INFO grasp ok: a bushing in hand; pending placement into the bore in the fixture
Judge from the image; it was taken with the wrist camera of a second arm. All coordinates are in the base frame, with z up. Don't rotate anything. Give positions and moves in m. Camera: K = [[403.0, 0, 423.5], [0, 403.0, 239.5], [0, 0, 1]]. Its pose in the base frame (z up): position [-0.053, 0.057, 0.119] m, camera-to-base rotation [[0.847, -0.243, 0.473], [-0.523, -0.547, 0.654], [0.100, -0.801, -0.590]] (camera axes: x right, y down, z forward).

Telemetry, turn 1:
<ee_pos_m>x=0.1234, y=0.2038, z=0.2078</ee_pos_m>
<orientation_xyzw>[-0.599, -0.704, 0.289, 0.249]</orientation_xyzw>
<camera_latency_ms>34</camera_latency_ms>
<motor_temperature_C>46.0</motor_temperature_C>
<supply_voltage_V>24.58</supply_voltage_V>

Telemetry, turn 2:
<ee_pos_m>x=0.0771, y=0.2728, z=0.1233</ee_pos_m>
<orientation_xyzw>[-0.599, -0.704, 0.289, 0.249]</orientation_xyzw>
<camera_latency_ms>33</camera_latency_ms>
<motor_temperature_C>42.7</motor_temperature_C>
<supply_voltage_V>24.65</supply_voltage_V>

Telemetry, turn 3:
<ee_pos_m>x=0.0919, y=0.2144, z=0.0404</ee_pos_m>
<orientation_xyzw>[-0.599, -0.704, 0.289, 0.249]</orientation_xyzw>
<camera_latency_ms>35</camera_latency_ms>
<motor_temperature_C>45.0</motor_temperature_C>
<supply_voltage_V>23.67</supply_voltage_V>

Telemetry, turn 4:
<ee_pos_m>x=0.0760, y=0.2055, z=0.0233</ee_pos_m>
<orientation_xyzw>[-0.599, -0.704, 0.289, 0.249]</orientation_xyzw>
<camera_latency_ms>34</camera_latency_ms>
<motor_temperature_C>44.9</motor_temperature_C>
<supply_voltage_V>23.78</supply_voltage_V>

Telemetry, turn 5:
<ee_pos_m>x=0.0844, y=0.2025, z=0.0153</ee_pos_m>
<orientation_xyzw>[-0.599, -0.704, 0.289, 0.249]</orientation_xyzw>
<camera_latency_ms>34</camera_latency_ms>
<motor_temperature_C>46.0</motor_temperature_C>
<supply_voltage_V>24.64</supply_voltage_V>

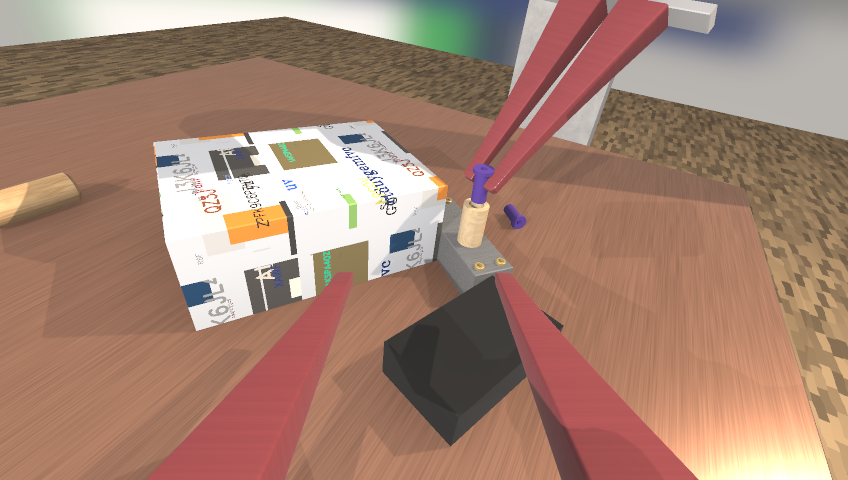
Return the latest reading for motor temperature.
46.0 C
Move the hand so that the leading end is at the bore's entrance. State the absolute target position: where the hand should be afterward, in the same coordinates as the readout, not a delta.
x=0.0837, y=0.2024, z=0.0127
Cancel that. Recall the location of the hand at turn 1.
x=0.1234, y=0.2038, z=0.2078
